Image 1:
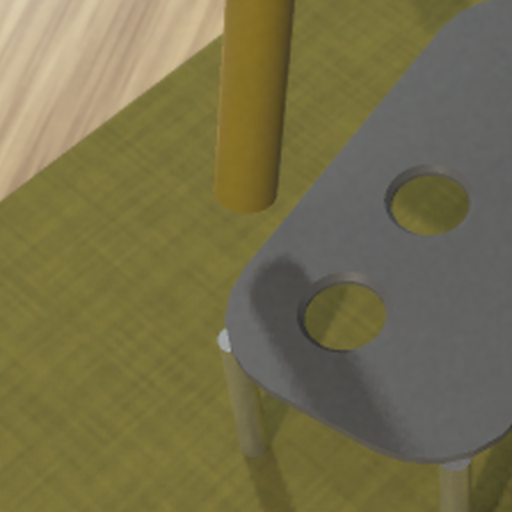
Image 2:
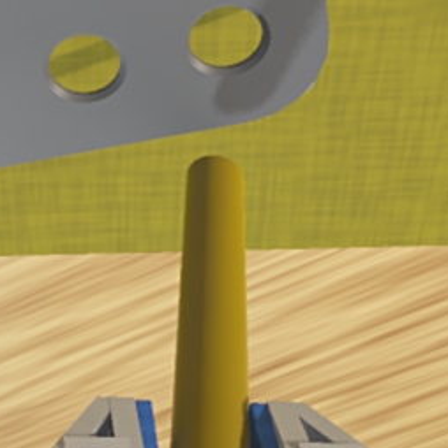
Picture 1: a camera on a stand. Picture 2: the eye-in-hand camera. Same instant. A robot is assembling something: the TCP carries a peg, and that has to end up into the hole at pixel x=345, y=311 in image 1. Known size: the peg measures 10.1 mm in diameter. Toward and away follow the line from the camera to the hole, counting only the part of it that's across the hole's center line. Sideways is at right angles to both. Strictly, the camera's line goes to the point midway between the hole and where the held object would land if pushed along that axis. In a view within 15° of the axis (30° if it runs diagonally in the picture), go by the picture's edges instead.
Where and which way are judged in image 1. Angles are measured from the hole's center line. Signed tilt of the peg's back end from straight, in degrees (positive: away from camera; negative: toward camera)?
+6°

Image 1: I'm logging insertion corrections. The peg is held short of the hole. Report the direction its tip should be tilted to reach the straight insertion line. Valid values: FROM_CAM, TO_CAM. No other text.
FROM_CAM

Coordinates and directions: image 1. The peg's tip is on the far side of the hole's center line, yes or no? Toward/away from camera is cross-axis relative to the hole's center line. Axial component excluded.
Yes

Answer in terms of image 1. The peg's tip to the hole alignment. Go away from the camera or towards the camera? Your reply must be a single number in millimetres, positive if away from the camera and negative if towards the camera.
-20.2
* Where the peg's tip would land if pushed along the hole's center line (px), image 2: (206, 149)
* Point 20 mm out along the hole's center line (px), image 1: (336, 237)
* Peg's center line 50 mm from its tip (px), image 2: (210, 422)
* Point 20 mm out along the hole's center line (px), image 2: (253, 107)

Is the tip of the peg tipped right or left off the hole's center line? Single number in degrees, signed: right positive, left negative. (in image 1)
-9

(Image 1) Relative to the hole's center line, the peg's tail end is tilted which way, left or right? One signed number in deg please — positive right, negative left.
9
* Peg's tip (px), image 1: (246, 190)
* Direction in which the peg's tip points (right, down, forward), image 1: [-0.14, 0.73, 0.67]
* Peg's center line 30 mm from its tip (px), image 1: (256, 48)
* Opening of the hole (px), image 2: (227, 40)
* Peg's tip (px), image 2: (214, 178)
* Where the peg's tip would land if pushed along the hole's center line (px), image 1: (251, 221)

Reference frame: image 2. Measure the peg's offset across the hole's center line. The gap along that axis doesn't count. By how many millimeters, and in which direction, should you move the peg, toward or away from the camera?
21.9 mm toward the camera

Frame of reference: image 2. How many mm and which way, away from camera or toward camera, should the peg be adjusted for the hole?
21.9 mm toward the camera.

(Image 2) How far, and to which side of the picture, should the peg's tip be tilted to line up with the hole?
11° to the left

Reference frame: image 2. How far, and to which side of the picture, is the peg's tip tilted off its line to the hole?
11° to the right
